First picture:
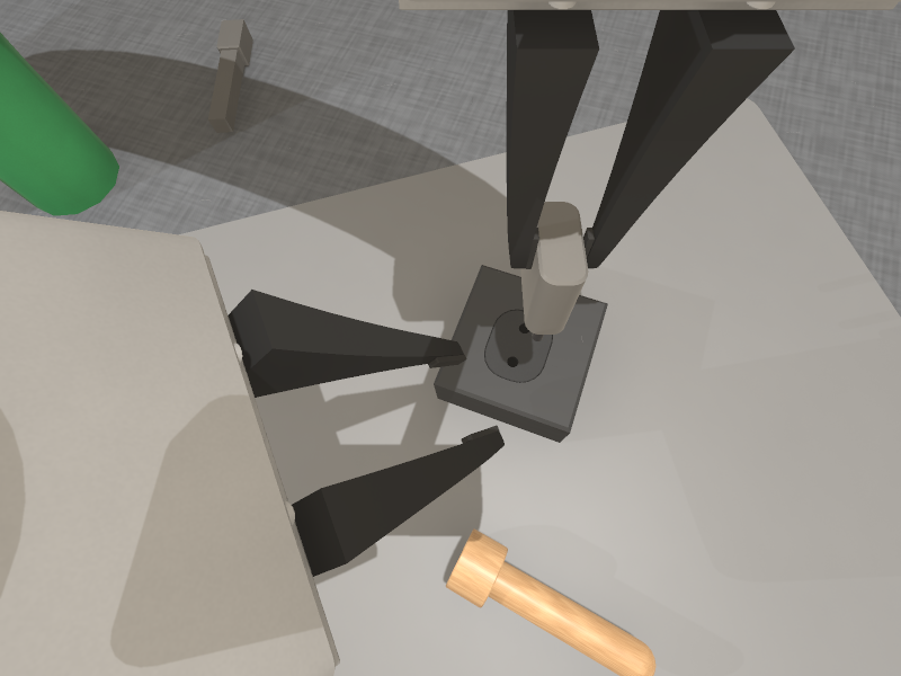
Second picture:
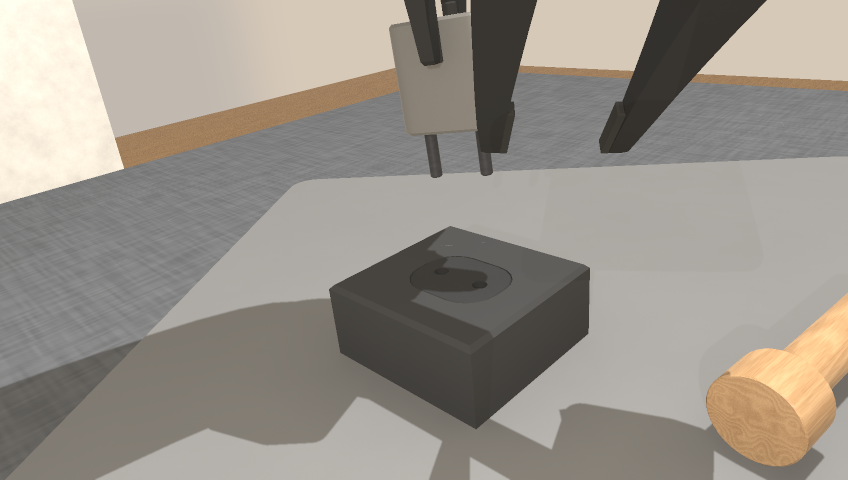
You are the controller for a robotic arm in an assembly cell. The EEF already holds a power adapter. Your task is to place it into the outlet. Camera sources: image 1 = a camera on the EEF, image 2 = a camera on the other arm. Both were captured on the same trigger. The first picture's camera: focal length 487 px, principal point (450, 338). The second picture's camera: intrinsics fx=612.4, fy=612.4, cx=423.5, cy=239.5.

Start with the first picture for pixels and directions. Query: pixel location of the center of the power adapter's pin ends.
(535, 317)
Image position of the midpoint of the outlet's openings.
(518, 345)
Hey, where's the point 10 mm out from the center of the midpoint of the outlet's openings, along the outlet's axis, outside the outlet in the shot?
(520, 337)
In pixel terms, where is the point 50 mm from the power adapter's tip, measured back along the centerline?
(558, 245)
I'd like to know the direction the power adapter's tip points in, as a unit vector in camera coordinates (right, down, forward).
[0.00, 0.44, 0.90]
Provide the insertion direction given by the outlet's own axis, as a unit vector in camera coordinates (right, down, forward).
[0.05, 0.36, 0.93]
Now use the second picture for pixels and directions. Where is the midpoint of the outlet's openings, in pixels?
(460, 277)
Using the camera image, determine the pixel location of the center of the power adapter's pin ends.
(461, 175)
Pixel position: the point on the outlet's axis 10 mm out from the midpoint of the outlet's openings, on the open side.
(458, 253)
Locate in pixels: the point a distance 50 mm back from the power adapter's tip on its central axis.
(440, 27)
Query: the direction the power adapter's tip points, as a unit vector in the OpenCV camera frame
[0.15, 0.93, 0.34]
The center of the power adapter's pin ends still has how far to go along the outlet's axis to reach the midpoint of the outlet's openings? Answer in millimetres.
39.2 mm
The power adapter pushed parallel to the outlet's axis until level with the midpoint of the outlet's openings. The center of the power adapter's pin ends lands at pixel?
(468, 274)
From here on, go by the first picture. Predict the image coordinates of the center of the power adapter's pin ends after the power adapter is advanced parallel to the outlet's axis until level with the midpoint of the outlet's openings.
(526, 348)
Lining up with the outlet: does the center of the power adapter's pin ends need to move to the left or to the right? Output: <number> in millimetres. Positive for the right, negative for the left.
-4.1
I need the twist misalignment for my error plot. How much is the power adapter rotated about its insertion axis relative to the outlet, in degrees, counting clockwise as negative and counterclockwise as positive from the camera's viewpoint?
21°
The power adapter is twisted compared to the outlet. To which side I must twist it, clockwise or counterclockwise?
Clockwise
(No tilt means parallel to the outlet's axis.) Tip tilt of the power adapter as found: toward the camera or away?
As found, the tip is tilted 6° toward the camera.
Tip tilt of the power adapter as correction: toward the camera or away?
As correction, the tip should be tilted 6° away from the camera.
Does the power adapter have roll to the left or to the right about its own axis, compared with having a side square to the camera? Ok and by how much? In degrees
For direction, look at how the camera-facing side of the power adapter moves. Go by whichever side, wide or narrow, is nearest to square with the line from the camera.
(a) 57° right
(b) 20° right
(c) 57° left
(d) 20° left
b
